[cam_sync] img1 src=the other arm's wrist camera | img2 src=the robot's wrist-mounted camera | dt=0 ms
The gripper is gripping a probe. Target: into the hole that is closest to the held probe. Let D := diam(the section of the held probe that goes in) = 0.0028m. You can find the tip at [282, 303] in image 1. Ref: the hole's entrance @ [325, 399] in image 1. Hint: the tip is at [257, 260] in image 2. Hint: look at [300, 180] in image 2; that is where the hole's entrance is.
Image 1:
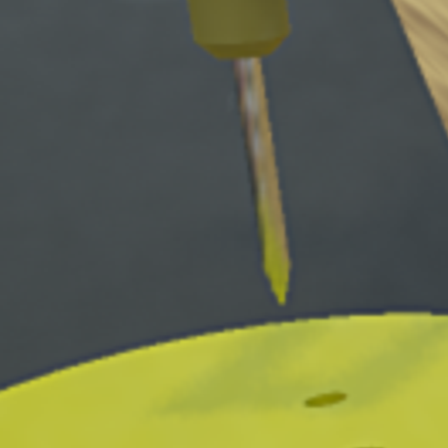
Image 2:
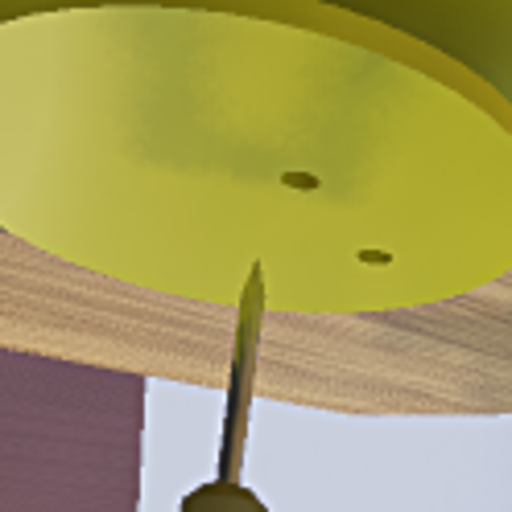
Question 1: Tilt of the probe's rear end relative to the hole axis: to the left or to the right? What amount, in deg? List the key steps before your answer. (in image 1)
Tip at [282, 303]
30 mm back along its center line: [241, 32]
If it were straight, that would be at [229, 33]
The difference has a component of 12.6 px to the right
At about 9.88 px/mm, that's 12.6 / 9.88 = 1.3 mm
Its rear end leans asin(1.3 / 30) = 2° that way, so its tip points to the left
So: Right, 2°
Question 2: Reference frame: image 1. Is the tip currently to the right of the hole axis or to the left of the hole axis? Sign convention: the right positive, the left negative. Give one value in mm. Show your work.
Tip at [282, 303], hole at [325, 399]
Gap along the axis ≈ 11.1 mm
Pushed straight in, it lands at [300, 398]
Its miss has a component of 24.2 px to the left
Scale that way ≈ 9.44 px/mm
Offset = 24.2 / 9.44 = 2.6 mm
So: -2.6
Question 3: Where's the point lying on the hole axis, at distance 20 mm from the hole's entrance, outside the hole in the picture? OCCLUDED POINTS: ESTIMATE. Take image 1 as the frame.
[292, 225]
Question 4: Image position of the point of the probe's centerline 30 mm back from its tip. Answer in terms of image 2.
[224, 509]
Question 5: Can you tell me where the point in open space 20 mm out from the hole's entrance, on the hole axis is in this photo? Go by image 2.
[272, 340]
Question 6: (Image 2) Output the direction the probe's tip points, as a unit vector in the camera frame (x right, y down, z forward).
[0.13, -0.97, 0.18]
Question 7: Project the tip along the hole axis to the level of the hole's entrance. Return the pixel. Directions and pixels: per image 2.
[273, 173]
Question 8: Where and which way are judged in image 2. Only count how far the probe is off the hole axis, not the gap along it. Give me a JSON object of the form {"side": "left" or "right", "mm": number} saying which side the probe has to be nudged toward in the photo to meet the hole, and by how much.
{"side": "right", "mm": 3.2}
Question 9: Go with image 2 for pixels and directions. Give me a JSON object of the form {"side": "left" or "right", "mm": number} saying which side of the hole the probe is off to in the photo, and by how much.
{"side": "left", "mm": 3.2}
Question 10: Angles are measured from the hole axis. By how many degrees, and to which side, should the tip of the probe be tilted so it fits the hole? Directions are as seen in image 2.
2° to the right
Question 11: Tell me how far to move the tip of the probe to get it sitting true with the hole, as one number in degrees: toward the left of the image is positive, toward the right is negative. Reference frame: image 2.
-2°
